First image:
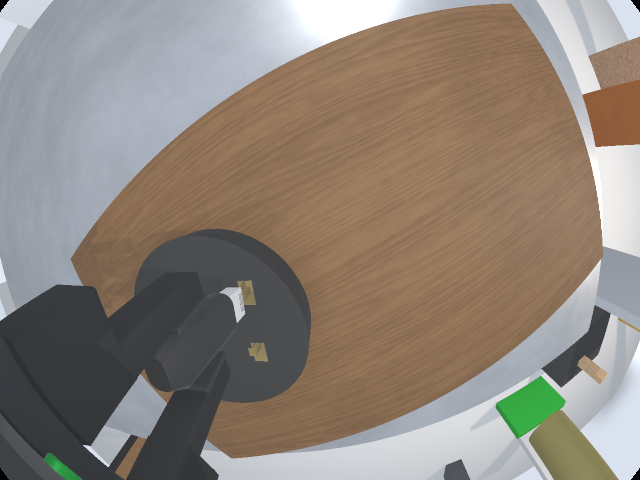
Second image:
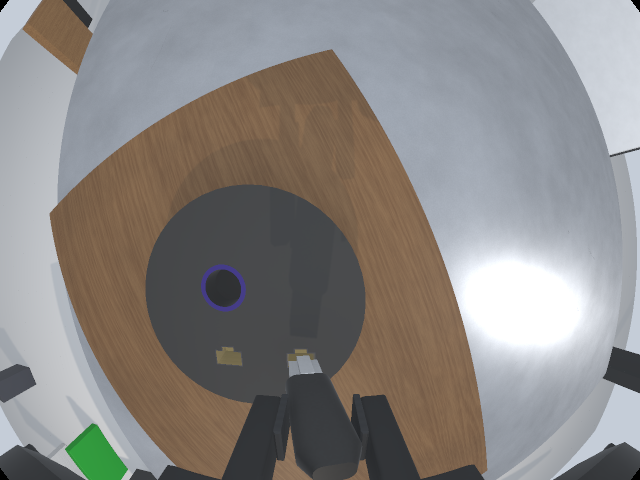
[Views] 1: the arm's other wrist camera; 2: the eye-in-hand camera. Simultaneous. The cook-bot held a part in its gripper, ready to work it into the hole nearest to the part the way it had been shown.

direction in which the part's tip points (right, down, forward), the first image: [0.04, -0.09, 1.00]
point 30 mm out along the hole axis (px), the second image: (302, 399)
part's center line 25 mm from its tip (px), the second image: (312, 401)
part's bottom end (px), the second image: (303, 367)
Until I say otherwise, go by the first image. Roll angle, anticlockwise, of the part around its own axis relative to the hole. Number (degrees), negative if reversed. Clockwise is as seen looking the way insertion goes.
0
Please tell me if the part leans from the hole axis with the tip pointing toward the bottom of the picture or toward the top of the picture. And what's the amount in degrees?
6° down
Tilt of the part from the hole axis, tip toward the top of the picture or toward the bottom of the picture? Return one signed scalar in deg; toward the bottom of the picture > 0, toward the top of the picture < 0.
+6
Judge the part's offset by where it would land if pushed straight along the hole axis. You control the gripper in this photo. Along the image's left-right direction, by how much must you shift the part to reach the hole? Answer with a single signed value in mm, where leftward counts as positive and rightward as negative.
-1.7 mm
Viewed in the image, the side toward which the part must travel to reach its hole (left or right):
Right
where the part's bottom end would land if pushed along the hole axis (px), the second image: (302, 357)
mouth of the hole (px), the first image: (246, 293)
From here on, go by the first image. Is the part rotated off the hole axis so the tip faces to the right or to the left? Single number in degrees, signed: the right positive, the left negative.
+1
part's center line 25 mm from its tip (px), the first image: (209, 324)
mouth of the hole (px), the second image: (301, 360)
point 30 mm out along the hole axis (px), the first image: (221, 326)
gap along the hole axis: 9.5 mm
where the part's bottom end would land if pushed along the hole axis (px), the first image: (242, 291)
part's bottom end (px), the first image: (236, 300)
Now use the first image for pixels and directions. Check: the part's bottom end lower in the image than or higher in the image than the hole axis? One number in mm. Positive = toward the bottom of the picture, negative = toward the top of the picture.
-0.5
